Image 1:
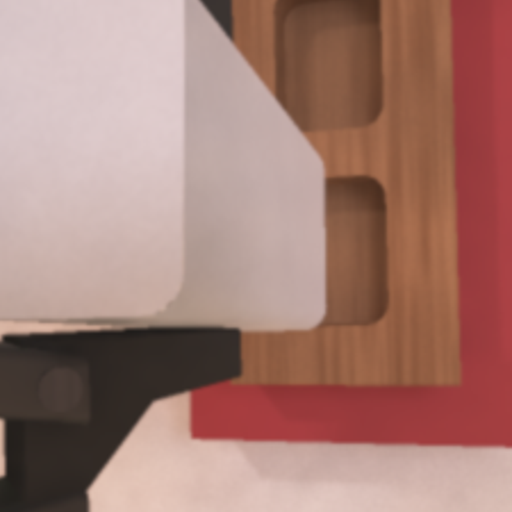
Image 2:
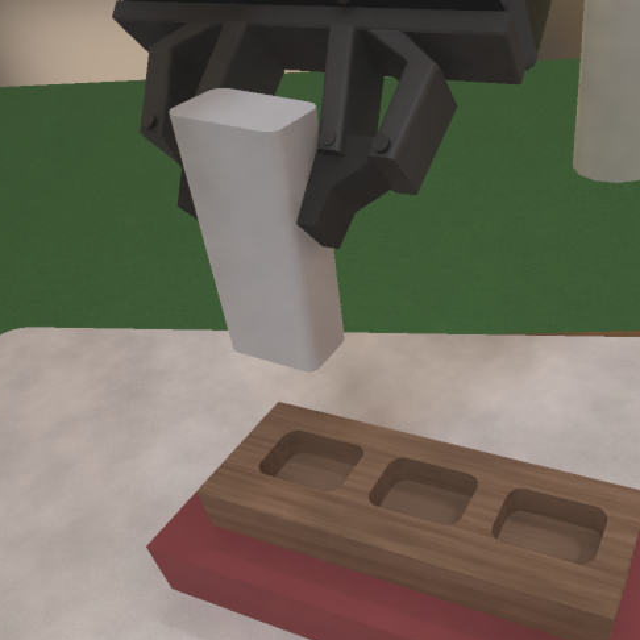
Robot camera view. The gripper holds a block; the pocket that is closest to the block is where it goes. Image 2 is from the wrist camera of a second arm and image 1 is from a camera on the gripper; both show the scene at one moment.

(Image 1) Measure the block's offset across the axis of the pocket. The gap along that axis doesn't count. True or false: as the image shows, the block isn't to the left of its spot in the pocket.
False
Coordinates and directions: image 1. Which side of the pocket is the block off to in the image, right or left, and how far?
Left, 4.9 mm
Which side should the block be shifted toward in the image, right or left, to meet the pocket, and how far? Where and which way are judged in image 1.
Right, 4.9 mm
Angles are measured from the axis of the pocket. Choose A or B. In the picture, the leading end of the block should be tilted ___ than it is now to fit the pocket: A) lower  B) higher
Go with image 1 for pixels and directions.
B
